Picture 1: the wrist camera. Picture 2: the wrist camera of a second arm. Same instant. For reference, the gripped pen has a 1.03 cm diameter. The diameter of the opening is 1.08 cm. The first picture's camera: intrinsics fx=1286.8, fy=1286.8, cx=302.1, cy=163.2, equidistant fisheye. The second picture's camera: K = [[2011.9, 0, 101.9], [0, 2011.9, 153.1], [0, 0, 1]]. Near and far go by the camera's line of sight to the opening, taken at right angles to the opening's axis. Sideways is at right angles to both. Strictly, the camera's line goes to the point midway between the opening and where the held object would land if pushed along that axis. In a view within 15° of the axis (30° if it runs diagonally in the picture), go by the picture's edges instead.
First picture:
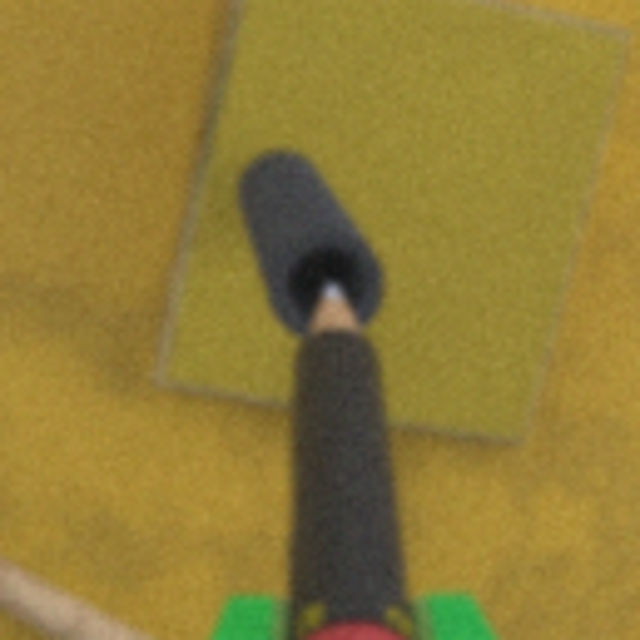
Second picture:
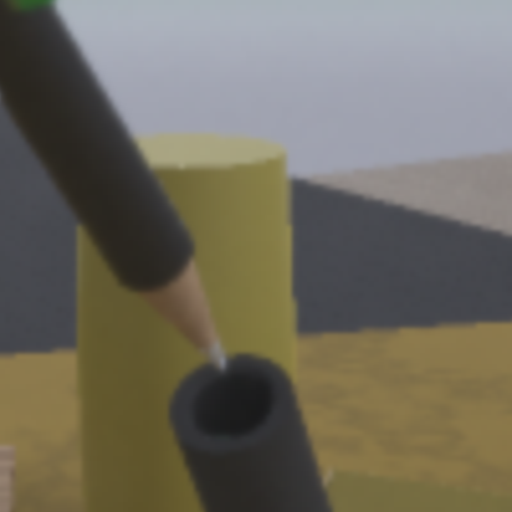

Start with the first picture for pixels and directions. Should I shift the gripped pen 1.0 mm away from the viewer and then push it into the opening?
Not yet. Tilt the gripped pen's tail end 9° to the right and 4° toward the viewer, pivoting on its leading end. Then make that move, and slide it straight in.
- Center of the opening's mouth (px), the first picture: [326, 287]
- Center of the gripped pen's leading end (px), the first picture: [332, 289]
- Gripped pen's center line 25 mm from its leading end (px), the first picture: [336, 374]
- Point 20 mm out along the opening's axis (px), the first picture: [347, 330]
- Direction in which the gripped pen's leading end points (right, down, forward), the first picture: [0.00, -0.29, 0.96]
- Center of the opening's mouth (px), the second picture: [230, 402]
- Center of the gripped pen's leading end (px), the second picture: [222, 366]
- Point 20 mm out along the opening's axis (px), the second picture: [193, 292]
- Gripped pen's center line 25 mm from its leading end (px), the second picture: [147, 247]
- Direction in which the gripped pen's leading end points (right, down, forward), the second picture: [0.39, 0.63, 0.67]
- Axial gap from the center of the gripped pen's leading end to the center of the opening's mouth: 5.4 mm
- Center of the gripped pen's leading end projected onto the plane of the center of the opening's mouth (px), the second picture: [232, 395]
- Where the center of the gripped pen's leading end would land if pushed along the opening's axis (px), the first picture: [326, 279]
